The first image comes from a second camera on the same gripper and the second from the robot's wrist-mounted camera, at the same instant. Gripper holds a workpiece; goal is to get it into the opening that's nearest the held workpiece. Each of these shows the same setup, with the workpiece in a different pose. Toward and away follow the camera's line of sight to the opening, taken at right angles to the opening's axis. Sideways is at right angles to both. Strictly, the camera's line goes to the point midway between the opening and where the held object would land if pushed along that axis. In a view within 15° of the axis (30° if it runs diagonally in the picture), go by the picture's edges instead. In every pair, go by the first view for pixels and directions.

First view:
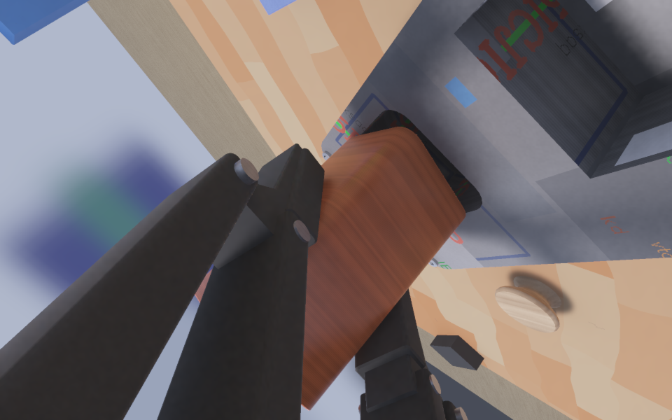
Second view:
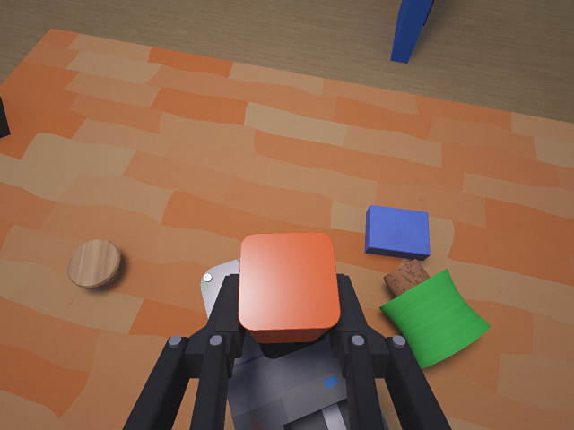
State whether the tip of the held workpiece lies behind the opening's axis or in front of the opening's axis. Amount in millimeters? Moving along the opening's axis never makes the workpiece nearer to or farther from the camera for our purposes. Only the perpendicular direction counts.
Behind, 3.0 mm
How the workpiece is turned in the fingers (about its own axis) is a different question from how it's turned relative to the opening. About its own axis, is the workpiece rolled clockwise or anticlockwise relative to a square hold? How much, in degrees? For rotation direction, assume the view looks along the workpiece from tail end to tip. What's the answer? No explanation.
Anticlockwise, 2 degrees
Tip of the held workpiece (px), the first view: (403, 176)
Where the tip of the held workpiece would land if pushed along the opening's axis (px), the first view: (404, 175)

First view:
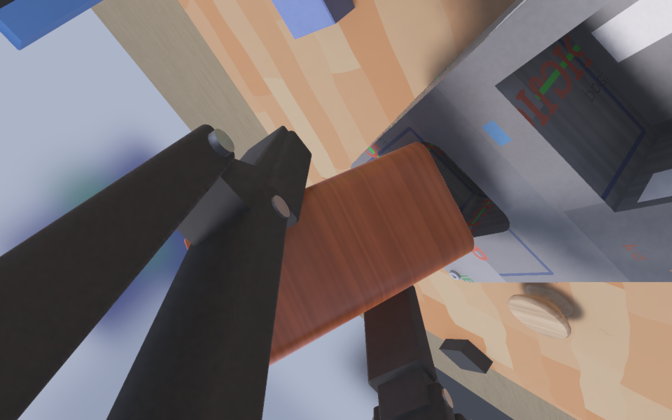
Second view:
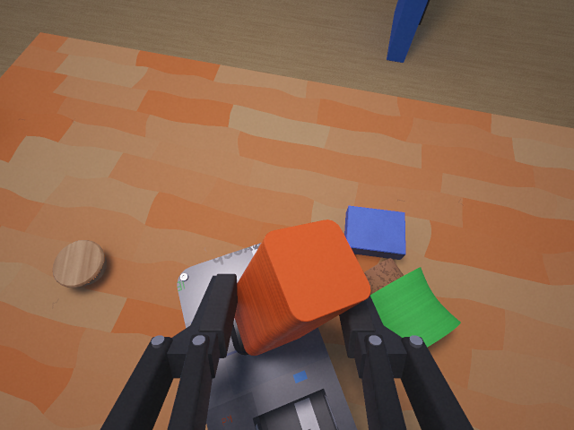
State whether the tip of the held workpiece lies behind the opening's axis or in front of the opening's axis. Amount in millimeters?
In front, 4.8 mm
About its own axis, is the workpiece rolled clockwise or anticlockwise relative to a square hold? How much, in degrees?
Anticlockwise, 23 degrees
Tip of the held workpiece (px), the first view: (421, 205)
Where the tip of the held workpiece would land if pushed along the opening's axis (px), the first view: (437, 186)

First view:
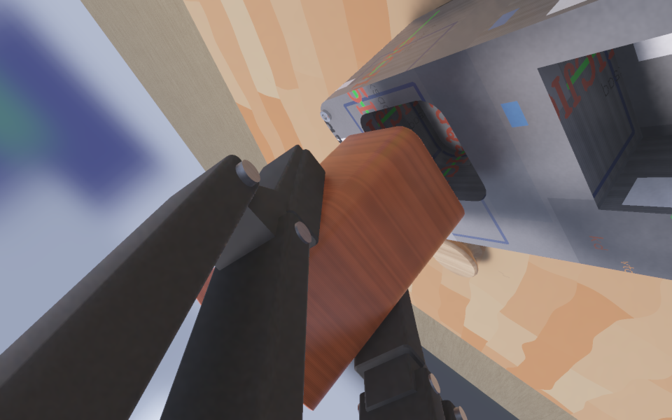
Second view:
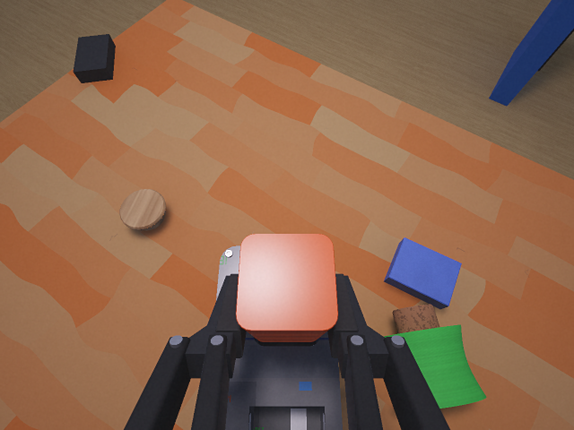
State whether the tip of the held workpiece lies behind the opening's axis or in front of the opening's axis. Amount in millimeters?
0.0 mm
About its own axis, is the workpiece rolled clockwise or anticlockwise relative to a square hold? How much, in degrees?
0 degrees
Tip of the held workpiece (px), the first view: (402, 175)
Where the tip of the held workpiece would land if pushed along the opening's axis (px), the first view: (418, 156)

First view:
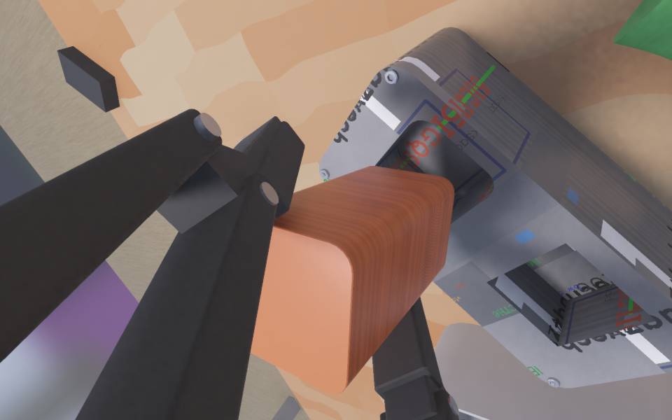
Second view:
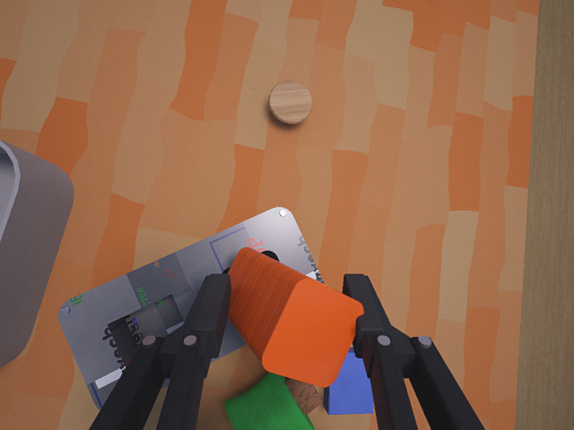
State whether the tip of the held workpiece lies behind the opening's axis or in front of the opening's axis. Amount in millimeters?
Behind, 5.4 mm
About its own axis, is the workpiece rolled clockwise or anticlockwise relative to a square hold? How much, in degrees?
Clockwise, 29 degrees
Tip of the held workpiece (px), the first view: (401, 218)
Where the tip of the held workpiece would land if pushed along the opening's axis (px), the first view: (423, 189)
